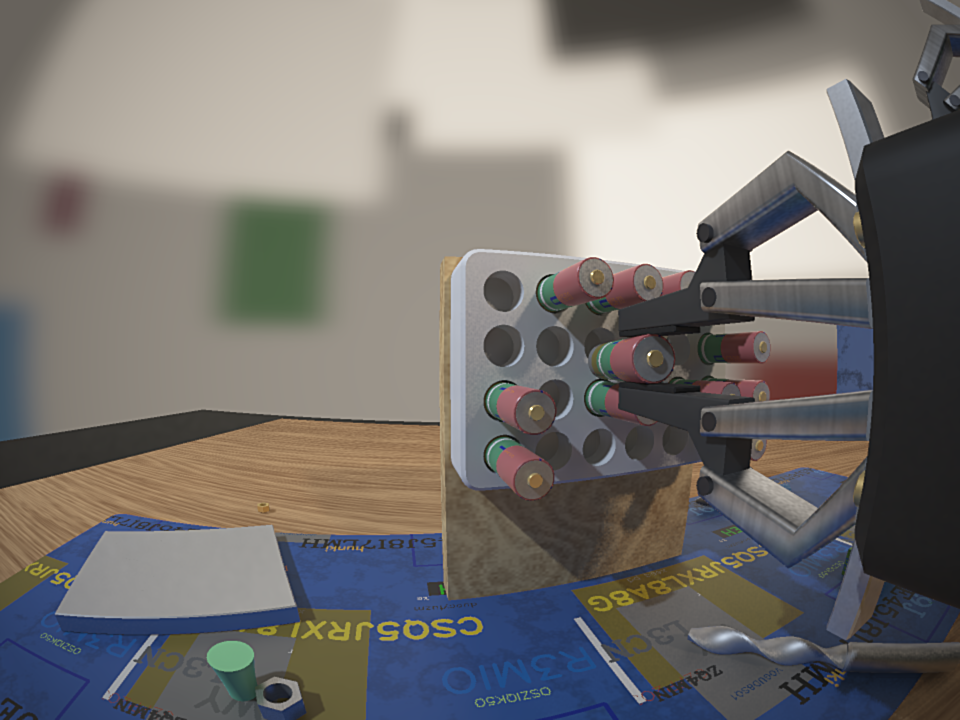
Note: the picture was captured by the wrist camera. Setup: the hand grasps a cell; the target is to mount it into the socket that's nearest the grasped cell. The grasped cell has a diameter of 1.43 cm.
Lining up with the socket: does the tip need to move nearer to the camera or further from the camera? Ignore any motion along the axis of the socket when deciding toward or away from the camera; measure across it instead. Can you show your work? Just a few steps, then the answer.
Tip at (604, 361), socket at (601, 347)
Gap along the axis ≈ 9.5 mm
Pushed straight in, it lands at (593, 361)
Its miss has a component of 8.2 px nearer to the camera
Scale that way ≈ 2.02 px/mm
Offset = 8.2 / 2.02 = 4.1 mm
=> Further
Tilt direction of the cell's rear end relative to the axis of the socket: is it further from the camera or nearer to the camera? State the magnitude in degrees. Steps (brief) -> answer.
If it were straight, the cell would be seen about 30° from end-on
It's seen about 17° from end-on
Its rear end leans 30 - 17 = 13° nearer to the camera, so its tip points further from the camera
=> Nearer, 13 degrees
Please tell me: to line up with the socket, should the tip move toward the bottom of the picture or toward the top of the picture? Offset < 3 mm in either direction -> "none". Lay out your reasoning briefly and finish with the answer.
Tip at (604, 361), socket at (601, 347)
Gap along the axis ≈ 9.5 mm
Pushed straight in, it lands at (593, 361)
Its miss has a component of 14.2 px toward the bottom of the picture
Scale that way ≈ 2.35 px/mm
Offset = 14.2 / 2.35 = 6.0 mm
=> Up
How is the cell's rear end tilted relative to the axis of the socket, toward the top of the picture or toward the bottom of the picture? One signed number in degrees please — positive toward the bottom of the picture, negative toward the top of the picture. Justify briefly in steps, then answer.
Tip at (604, 361)
50 mm back along its center line: (654, 358)
If it were straight, that would be at (686, 362)
The difference has a component of 4.6 px toward the top of the picture
At about 3.46 px/mm, that's 4.6 / 3.46 = 1.3 mm
Its rear end leans asin(1.3 / 50) = 1° that way, so its tip points toward the bottom of the picture
=> -1
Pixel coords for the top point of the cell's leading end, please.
(604, 343)
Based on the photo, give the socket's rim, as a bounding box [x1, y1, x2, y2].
[584, 327, 617, 366]
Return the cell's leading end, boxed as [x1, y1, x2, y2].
[587, 343, 620, 379]
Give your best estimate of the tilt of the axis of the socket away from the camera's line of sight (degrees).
30 degrees
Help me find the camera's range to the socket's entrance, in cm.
17.5 cm
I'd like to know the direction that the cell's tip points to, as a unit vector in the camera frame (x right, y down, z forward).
[0.02, 0.02, 1.00]
